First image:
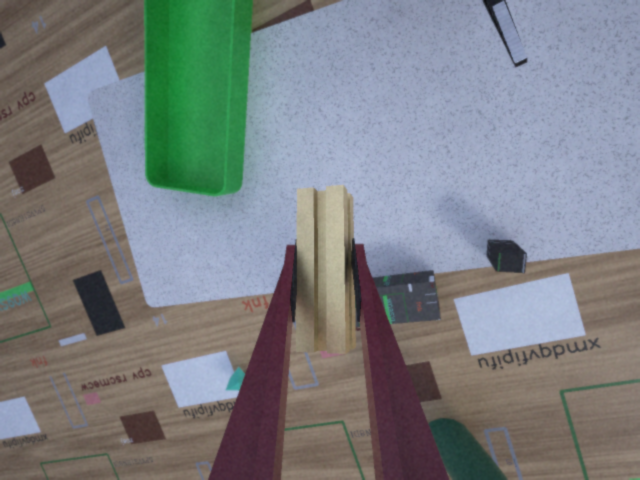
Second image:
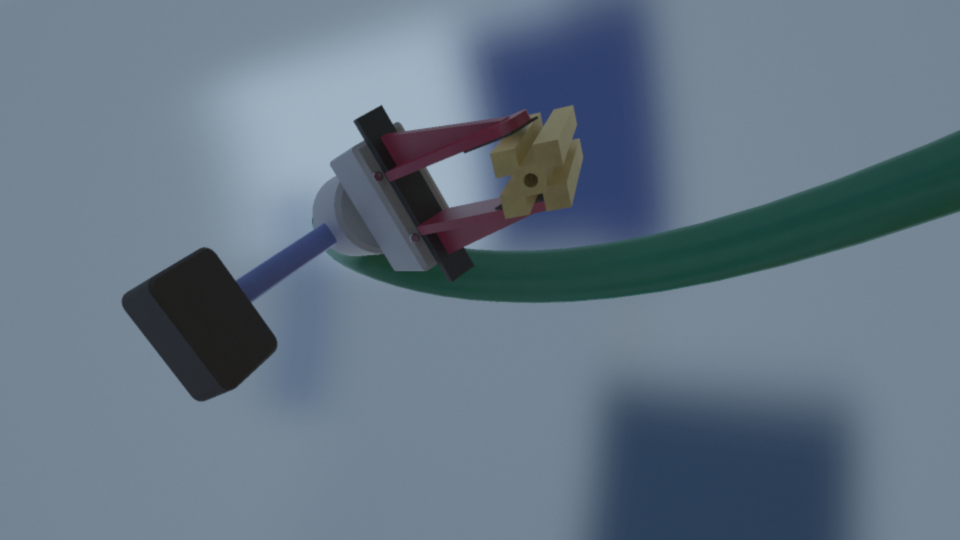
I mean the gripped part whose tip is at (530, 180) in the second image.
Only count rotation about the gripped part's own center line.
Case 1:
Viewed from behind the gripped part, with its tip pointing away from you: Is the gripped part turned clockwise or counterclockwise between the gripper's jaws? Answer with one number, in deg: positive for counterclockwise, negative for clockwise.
16

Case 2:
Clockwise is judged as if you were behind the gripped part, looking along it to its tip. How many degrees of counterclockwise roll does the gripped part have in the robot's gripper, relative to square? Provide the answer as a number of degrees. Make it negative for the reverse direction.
16
